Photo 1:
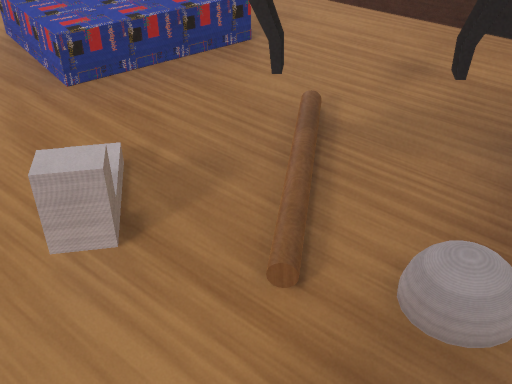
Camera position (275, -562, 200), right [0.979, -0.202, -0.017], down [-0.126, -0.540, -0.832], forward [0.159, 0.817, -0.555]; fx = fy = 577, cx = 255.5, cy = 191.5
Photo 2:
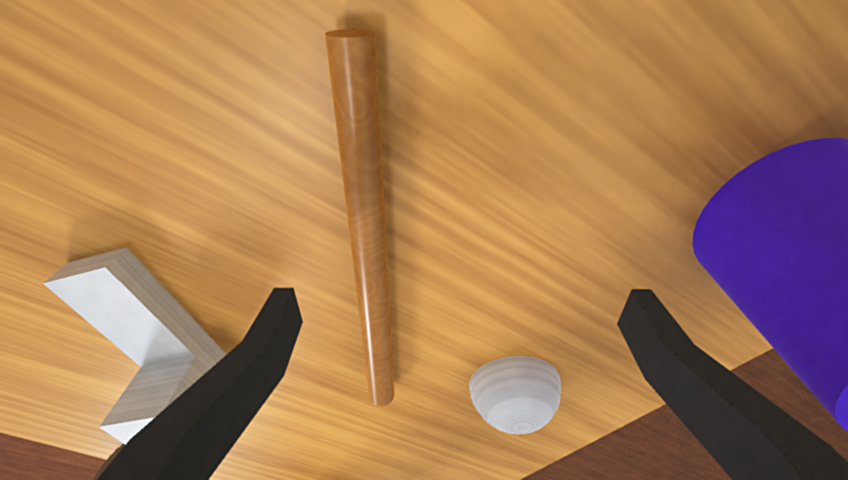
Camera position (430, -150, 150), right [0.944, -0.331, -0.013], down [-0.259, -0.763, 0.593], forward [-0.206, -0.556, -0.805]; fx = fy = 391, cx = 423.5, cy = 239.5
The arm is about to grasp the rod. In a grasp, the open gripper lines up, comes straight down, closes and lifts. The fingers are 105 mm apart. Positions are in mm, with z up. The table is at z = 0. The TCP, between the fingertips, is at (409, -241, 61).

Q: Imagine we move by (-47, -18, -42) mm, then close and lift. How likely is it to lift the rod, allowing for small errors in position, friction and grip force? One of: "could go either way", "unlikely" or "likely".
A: unlikely

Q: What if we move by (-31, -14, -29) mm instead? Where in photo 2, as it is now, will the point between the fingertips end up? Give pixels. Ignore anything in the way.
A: (394, 294)

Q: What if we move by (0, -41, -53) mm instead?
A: (476, 283)

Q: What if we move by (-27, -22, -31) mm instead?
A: (410, 301)

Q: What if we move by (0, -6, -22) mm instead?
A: (461, 275)

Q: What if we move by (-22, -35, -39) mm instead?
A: (431, 305)

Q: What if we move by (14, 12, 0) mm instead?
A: (494, 269)

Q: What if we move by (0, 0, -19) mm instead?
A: (457, 268)

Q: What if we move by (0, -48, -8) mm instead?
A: (491, 371)
